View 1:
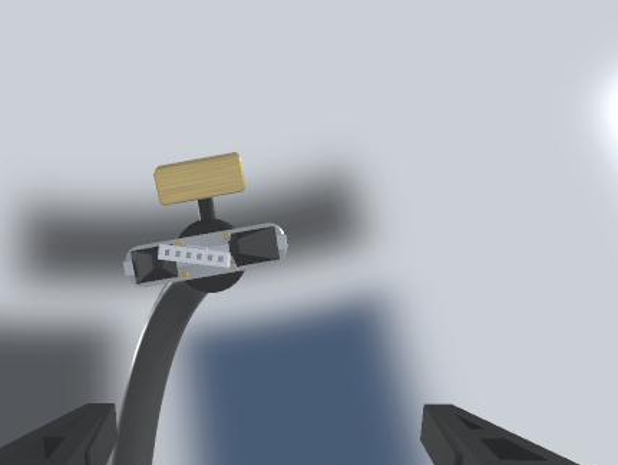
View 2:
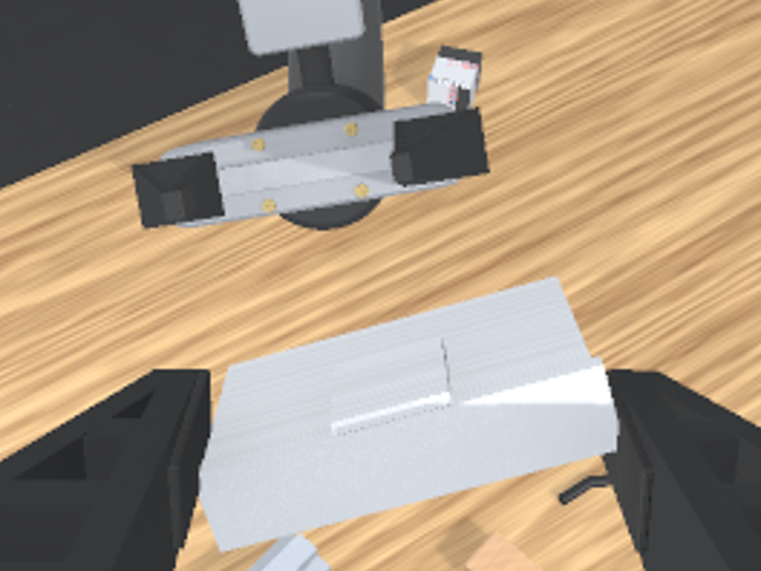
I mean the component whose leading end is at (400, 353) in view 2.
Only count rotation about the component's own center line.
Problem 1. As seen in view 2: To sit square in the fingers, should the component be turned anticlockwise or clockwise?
clockwise
